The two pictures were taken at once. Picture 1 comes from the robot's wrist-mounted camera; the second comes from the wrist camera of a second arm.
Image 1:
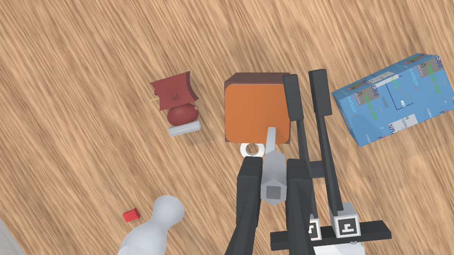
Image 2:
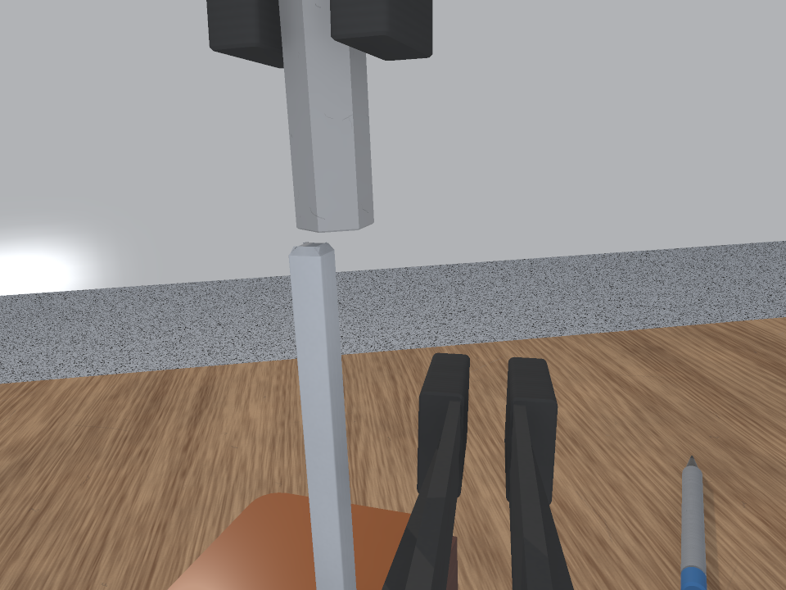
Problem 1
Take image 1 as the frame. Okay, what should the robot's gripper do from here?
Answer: Shift the gripped part 3 mm left and 4 mm to the far side. Then slide it straight on.
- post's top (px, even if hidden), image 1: [269, 164]
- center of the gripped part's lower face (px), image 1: [274, 160]
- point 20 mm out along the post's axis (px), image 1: [268, 177]
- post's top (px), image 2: [311, 244]
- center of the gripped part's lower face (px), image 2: [335, 226]
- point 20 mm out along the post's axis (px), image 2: [302, 129]
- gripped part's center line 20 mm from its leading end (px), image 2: [328, 111]
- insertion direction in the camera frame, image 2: [0.04, 0.96, 0.26]
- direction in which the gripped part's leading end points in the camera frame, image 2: [0.04, 0.96, 0.26]
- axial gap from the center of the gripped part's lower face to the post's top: 3 mm
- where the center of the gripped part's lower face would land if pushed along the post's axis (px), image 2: [336, 241]
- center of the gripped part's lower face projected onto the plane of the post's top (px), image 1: [274, 158]
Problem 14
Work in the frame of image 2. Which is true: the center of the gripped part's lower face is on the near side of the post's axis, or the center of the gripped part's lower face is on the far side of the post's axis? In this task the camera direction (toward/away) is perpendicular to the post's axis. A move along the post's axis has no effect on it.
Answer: far side
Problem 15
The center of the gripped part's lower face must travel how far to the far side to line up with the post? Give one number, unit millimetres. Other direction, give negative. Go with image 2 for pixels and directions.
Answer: -2
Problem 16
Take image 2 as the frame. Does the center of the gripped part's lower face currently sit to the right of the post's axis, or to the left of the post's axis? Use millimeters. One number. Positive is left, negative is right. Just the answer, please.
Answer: -5
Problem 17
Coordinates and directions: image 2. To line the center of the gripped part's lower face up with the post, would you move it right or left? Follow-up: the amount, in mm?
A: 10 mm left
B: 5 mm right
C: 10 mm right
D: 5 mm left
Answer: D
